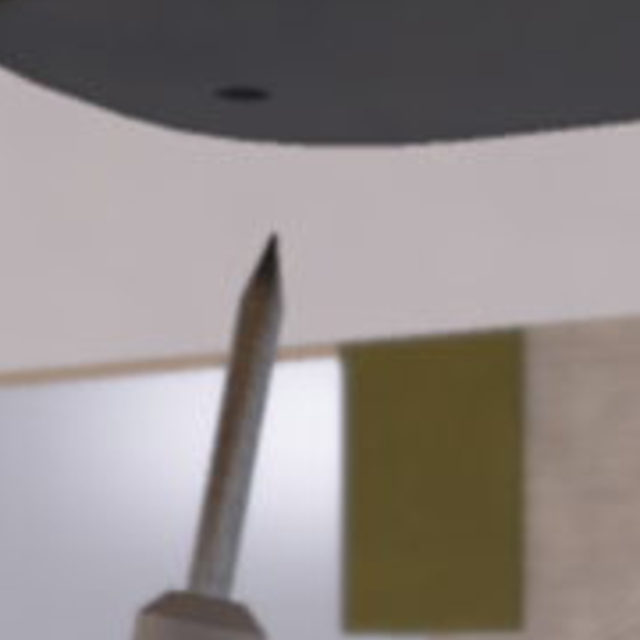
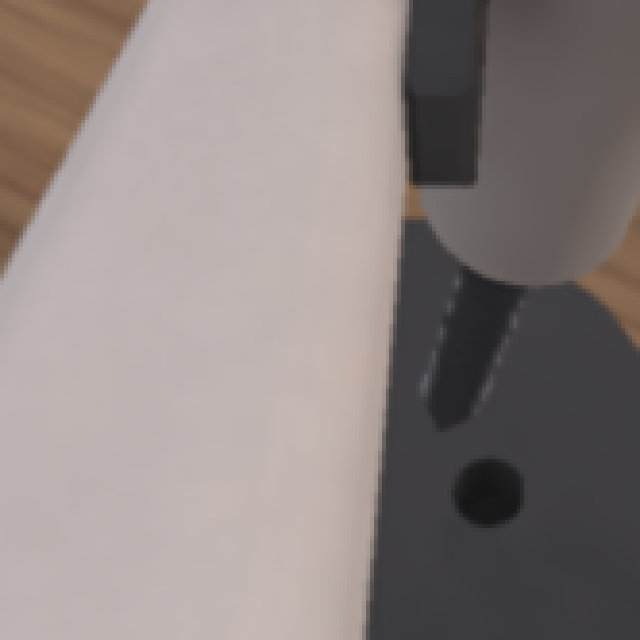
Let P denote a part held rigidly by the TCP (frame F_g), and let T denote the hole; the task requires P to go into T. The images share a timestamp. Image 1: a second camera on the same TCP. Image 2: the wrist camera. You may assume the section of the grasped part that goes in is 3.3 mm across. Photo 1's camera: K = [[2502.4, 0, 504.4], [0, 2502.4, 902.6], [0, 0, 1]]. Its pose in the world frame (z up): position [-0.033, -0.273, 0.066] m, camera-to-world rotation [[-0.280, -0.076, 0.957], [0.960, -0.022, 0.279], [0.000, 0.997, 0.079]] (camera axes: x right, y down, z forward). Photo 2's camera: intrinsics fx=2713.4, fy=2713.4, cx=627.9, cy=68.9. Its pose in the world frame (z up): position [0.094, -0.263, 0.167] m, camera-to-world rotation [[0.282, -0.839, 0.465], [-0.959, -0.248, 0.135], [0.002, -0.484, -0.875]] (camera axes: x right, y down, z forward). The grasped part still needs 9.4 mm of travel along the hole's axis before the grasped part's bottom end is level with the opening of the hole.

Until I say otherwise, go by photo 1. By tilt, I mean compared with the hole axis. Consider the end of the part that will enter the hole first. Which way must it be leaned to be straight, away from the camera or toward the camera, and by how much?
Away from the camera, 2°
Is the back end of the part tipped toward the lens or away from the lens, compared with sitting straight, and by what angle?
Away from the lens, 2°
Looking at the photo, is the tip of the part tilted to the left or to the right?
To the right.
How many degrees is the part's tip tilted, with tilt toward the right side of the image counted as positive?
11°
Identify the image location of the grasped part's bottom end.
(274, 233)
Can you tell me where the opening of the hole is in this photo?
(242, 94)
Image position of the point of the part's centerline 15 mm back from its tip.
(235, 447)
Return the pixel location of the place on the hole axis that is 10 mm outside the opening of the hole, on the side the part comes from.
(244, 241)
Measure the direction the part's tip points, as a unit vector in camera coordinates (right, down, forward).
[0.19, -0.98, -0.10]
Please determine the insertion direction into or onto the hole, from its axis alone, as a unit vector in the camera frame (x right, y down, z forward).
[0.00, -1.00, -0.08]
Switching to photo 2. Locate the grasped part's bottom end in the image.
(440, 427)
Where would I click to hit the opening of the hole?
(488, 492)
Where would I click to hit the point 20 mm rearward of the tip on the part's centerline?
(500, 262)
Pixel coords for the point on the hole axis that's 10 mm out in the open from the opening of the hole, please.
(480, 425)
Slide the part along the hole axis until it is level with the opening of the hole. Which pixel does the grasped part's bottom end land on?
(450, 490)
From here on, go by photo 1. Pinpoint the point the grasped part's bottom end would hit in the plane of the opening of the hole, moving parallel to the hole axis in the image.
(273, 94)
